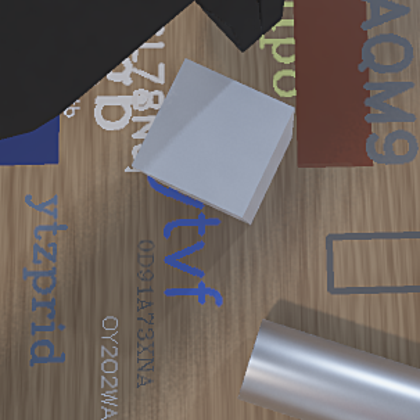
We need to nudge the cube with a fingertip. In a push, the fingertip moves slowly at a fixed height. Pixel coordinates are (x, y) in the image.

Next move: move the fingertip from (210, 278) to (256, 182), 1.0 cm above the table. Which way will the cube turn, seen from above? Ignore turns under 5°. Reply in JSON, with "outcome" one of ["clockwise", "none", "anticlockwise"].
{"outcome": "anticlockwise"}
